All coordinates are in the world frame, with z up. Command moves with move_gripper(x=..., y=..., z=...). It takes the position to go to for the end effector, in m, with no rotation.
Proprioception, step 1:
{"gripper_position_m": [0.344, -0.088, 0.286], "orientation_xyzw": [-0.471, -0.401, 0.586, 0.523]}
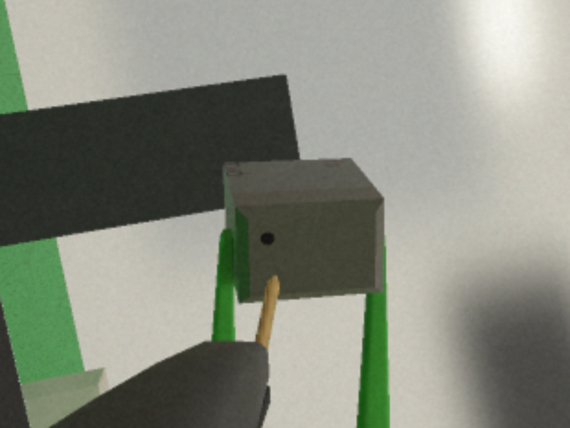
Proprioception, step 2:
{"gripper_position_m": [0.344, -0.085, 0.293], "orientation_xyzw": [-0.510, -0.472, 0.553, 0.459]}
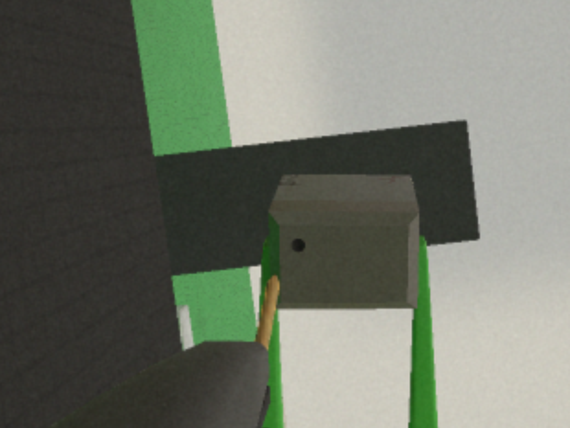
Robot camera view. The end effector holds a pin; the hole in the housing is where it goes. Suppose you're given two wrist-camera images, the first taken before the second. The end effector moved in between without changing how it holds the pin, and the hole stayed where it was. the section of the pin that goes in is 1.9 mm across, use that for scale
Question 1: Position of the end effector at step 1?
[0.344, -0.088, 0.286]
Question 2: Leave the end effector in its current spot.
move_gripper(x=0.344, y=-0.085, z=0.293)
